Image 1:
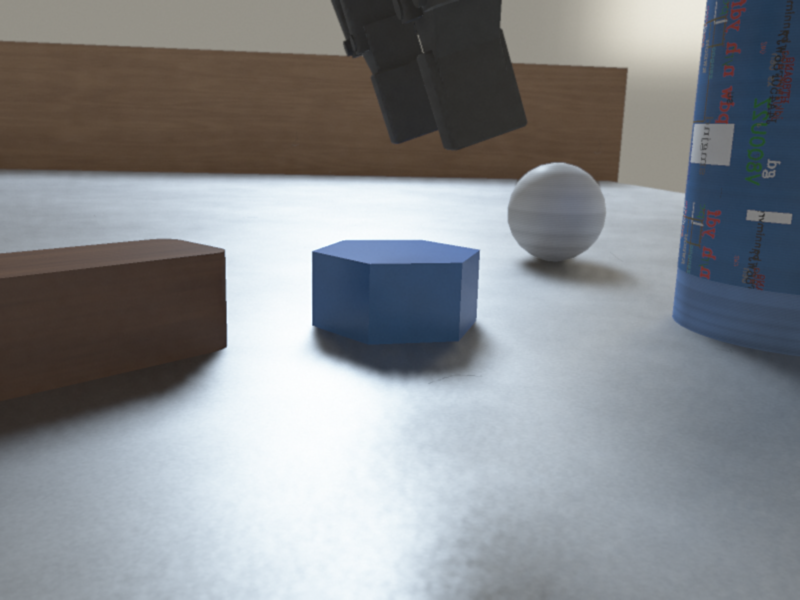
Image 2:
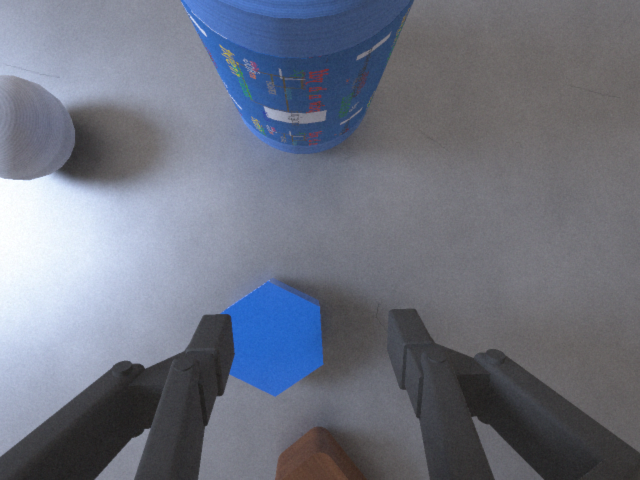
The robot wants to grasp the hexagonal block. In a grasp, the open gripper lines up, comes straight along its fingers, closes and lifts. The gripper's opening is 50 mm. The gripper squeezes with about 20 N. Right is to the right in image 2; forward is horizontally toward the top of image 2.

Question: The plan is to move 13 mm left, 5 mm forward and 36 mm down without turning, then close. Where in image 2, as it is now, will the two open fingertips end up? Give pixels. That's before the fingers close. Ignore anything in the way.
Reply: [217, 304] and [338, 300]

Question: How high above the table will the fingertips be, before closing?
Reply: 14 mm

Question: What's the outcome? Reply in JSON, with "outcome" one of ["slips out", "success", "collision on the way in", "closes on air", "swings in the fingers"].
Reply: {"outcome": "success"}

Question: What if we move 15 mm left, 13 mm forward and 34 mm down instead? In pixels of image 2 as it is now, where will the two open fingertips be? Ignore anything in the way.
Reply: [213, 285] and [335, 282]
